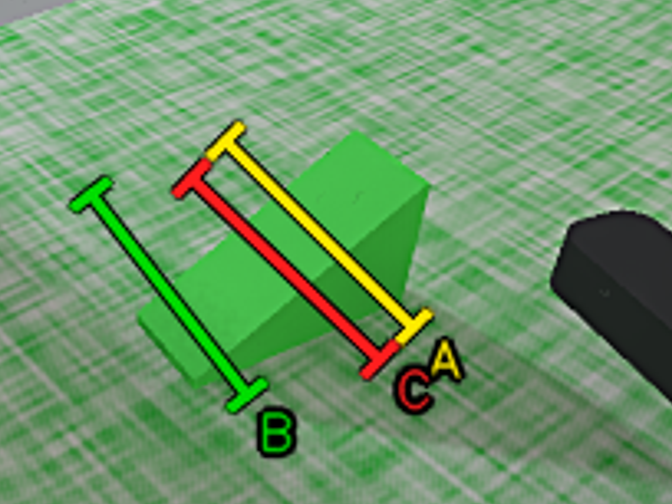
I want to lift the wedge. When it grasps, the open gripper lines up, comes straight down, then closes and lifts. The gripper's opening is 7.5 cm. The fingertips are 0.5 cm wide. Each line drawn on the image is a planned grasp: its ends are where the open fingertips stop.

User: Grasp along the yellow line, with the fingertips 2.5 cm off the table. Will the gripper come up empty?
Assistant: Yes.
